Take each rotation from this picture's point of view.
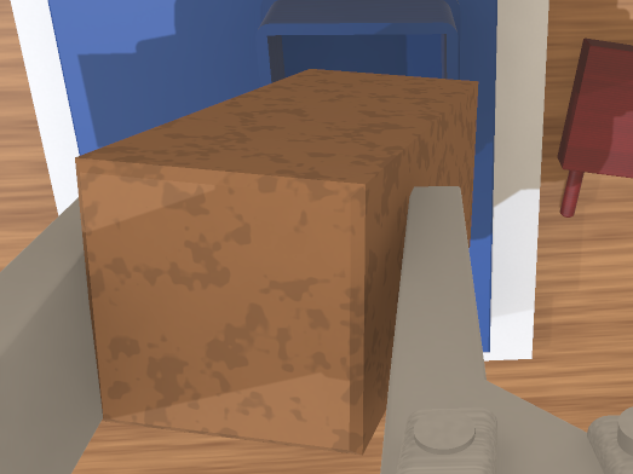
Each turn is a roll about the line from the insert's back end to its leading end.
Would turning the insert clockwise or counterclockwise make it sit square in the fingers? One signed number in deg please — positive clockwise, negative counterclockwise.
-3.6
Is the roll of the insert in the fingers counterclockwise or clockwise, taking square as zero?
clockwise
